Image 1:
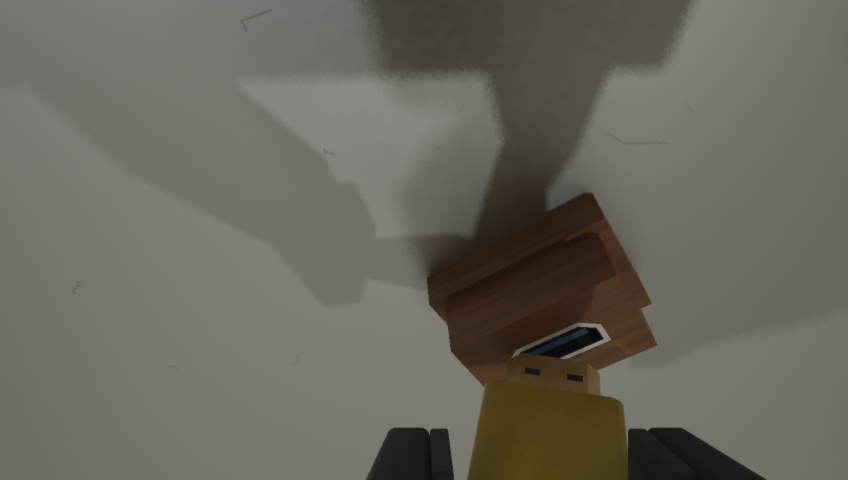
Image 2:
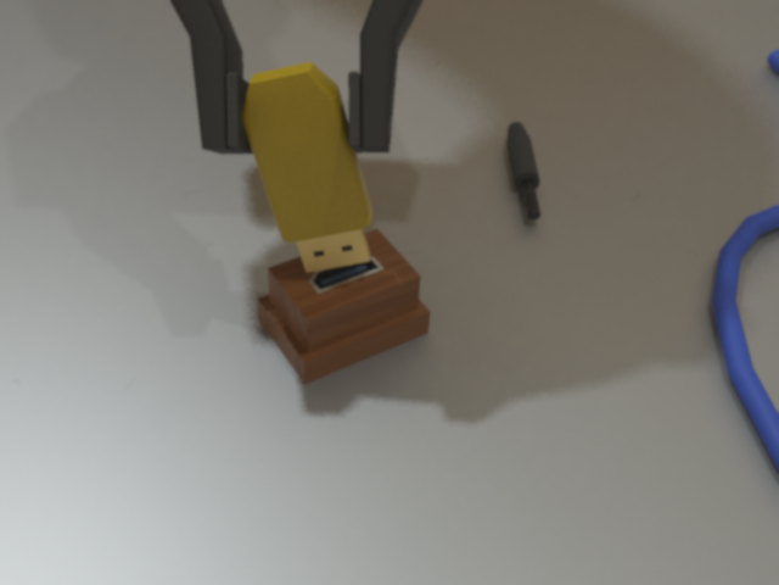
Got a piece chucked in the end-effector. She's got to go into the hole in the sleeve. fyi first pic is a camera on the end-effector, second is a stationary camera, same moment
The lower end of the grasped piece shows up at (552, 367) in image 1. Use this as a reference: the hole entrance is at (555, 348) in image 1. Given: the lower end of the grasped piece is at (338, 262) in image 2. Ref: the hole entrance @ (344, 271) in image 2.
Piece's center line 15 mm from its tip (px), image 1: (549, 440)
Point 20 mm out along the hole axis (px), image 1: (589, 461)
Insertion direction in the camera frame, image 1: [-0.06, -0.62, 0.78]
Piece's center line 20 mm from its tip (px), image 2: (314, 180)
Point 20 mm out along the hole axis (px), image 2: (344, 199)
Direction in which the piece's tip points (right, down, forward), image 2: [0.23, 0.82, 0.53]
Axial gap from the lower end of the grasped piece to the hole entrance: 3.4 mm
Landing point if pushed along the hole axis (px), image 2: (338, 273)
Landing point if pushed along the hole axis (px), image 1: (548, 351)
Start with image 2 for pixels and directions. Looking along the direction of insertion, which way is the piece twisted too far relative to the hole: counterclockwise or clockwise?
clockwise
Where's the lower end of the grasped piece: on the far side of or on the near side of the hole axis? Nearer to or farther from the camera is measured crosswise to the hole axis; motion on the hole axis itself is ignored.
Near side
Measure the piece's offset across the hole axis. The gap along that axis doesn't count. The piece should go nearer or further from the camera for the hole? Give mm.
Further, 0.6 mm.
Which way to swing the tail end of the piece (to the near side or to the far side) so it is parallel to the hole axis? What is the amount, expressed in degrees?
11° to the near side
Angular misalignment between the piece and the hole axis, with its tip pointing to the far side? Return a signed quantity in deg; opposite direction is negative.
-11
